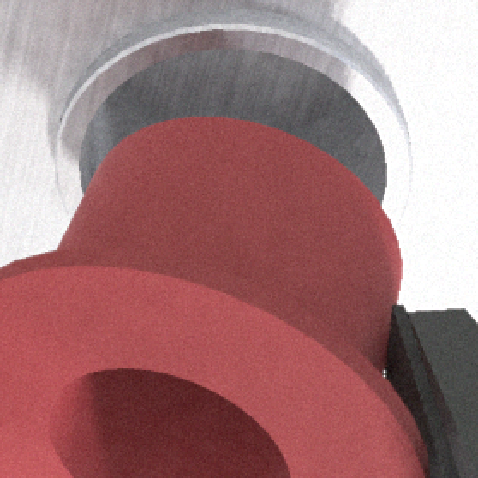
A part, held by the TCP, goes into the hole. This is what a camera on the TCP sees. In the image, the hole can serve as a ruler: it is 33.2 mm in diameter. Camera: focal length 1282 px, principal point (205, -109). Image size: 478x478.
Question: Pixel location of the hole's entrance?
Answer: (232, 176)
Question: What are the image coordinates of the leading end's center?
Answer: (240, 244)
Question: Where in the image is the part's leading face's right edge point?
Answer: (402, 279)
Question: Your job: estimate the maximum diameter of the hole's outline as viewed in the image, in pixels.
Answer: 308
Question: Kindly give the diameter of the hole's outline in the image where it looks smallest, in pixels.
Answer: 241
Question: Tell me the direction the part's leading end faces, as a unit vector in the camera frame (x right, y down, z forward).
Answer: [0.27, -0.50, 0.82]
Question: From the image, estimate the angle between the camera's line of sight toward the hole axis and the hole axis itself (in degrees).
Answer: 40
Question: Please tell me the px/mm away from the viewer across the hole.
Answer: 7.3
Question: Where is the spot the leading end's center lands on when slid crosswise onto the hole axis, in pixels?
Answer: (229, 243)
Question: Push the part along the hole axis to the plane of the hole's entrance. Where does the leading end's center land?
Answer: (243, 177)
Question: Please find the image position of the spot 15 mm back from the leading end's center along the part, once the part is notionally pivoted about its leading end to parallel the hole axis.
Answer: (236, 361)
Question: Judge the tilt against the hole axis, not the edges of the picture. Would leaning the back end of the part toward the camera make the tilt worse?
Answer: No
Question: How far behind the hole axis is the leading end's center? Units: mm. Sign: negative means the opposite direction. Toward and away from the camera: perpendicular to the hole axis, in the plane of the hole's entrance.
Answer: 0.0
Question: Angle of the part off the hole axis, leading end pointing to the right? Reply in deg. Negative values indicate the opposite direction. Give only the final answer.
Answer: +13
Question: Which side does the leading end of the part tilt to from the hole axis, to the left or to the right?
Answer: Right
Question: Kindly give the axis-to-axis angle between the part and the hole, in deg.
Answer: 13
